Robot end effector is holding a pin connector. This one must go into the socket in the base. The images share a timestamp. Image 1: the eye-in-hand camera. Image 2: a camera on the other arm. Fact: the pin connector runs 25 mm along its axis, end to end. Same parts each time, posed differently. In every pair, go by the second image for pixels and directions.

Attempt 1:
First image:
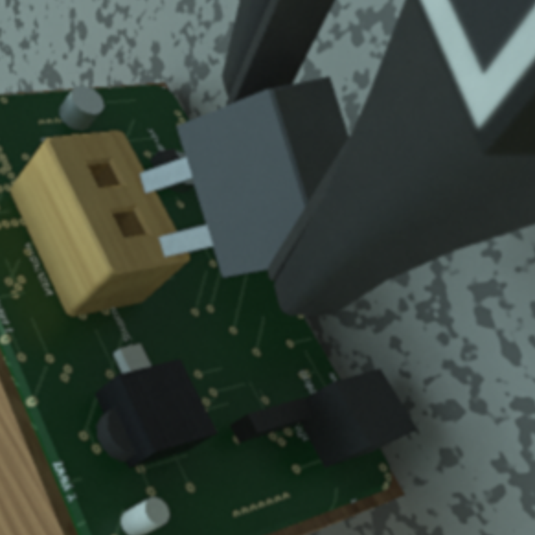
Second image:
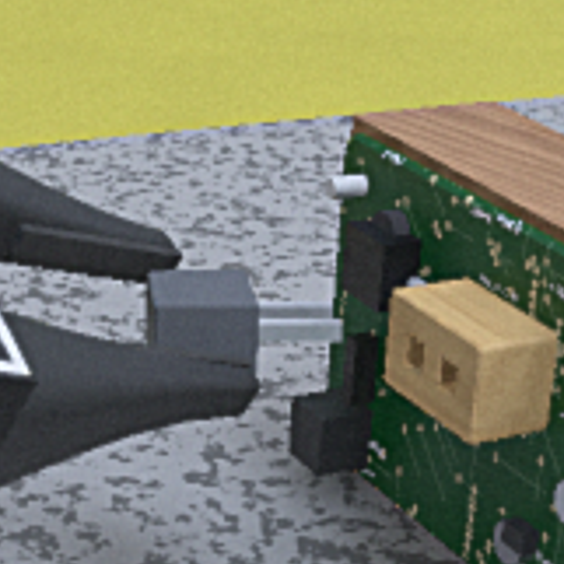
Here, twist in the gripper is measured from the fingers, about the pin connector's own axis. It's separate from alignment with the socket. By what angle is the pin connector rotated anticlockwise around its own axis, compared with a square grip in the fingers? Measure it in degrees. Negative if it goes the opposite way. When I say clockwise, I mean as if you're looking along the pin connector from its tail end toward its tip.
28

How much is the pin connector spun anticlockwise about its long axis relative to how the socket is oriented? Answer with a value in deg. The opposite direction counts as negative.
6

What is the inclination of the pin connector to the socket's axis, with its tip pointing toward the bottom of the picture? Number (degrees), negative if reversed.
9

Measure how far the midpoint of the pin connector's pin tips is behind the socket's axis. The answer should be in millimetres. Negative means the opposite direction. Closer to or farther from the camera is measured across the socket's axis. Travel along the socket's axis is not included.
5.5

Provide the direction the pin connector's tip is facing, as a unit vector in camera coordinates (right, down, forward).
[1.00, 0.00, 0.02]

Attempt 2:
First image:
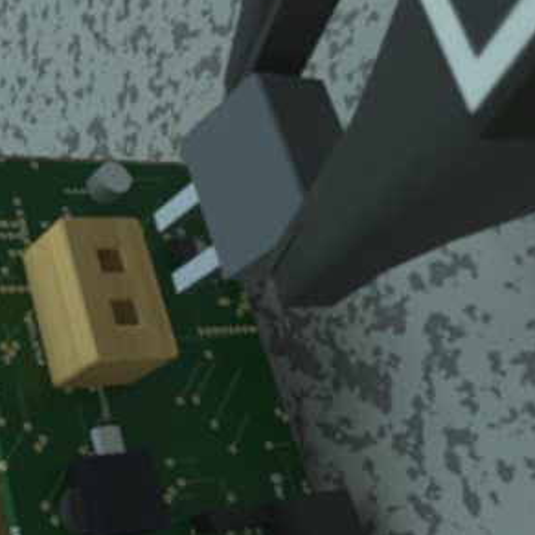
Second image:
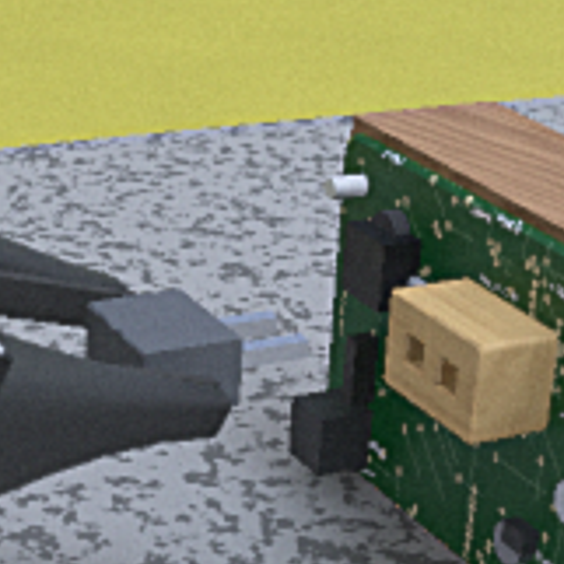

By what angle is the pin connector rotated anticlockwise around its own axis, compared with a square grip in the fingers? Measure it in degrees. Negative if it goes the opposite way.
11

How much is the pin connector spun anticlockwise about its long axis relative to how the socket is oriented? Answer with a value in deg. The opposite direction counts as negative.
0

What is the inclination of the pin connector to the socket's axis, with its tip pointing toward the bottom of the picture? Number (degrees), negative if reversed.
0

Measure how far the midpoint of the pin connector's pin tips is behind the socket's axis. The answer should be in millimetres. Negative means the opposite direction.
1.1

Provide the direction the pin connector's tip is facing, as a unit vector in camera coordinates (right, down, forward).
[0.92, -0.13, 0.37]

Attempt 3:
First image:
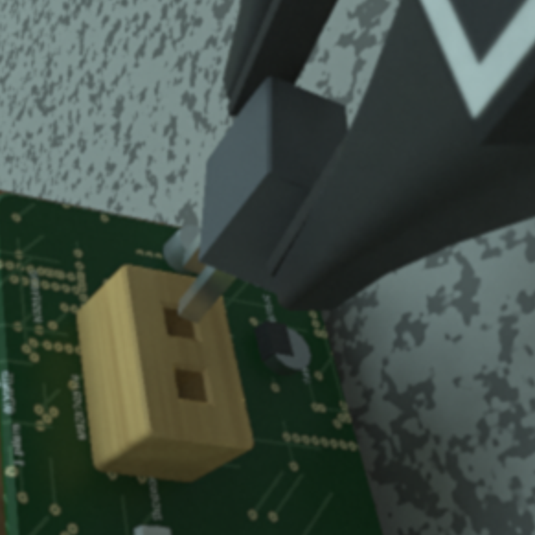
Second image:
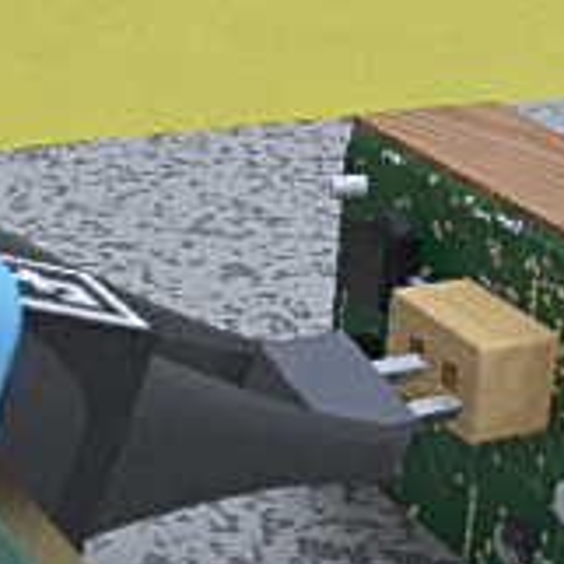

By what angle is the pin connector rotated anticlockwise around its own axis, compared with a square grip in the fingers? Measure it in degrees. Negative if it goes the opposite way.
-19

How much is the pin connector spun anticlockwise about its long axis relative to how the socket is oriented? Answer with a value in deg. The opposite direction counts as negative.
-19

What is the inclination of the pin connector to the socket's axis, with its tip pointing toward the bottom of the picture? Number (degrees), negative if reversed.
-1

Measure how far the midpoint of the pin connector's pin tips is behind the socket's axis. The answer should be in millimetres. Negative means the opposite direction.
-6.1

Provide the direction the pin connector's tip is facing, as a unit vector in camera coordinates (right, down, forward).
[0.85, -0.13, 0.51]

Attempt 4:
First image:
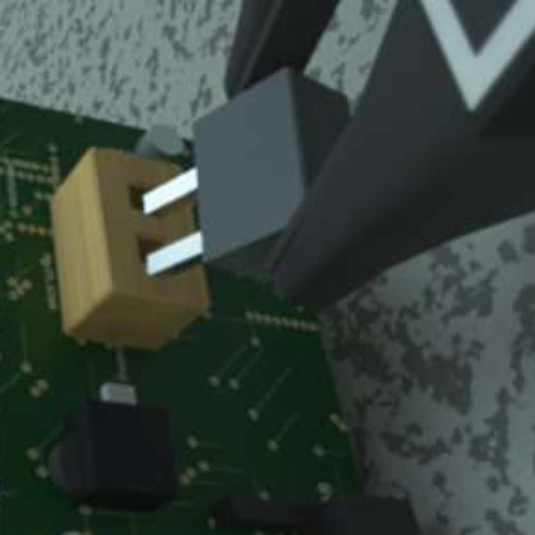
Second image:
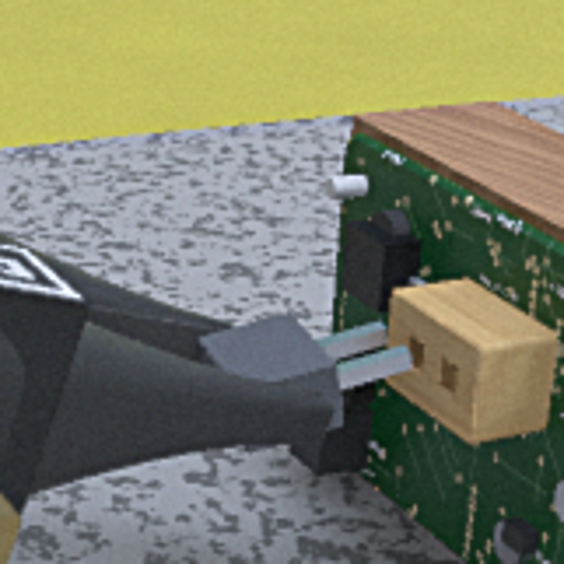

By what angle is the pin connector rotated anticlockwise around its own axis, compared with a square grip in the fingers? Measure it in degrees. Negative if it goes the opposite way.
1

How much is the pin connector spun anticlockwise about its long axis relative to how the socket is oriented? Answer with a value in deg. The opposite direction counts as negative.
0

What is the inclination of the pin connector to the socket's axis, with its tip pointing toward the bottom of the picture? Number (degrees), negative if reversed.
-6

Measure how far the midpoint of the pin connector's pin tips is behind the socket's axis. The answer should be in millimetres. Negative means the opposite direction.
3.0

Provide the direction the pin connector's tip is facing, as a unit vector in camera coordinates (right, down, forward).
[0.95, -0.26, 0.15]
